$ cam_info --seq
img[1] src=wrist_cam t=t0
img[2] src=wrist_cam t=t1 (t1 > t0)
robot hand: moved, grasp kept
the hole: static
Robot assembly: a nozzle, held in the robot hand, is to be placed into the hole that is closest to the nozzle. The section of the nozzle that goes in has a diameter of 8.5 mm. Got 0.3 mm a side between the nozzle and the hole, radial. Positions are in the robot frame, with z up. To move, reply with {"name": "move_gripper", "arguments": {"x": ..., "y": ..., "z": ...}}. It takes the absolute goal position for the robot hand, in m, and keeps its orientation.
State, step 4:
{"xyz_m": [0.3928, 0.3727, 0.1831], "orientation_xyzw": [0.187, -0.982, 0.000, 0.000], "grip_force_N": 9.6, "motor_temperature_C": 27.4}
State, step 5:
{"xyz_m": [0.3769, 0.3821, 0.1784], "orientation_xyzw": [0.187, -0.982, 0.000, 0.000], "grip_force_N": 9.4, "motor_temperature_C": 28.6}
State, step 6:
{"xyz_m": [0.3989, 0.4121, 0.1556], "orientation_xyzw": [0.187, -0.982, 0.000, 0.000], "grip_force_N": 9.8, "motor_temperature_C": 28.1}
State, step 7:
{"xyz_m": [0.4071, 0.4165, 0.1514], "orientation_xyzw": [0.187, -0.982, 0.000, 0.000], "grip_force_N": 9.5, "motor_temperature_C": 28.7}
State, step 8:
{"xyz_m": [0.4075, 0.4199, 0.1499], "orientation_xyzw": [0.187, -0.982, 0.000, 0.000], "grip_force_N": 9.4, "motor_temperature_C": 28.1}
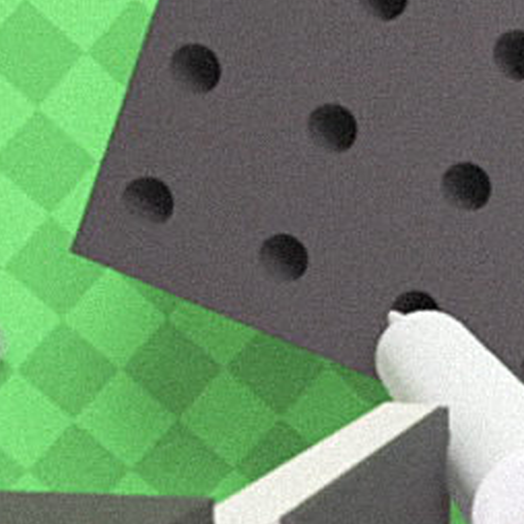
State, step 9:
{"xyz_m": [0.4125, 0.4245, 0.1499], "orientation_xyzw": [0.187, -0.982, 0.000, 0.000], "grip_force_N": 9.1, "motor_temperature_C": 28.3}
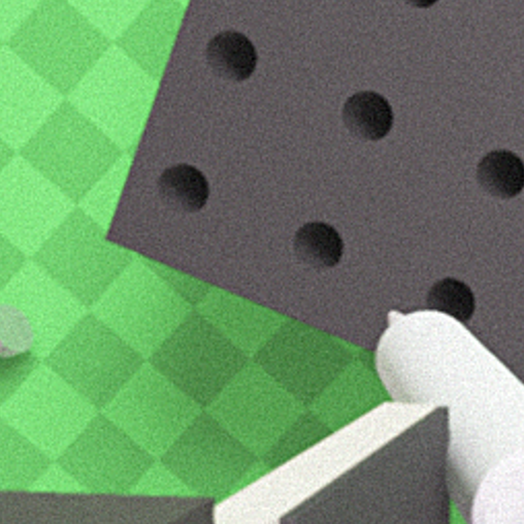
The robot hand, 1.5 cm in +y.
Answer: {"name": "move_gripper", "arguments": {"x": 0.4125, "y": 0.4395, "z": 0.1499}}
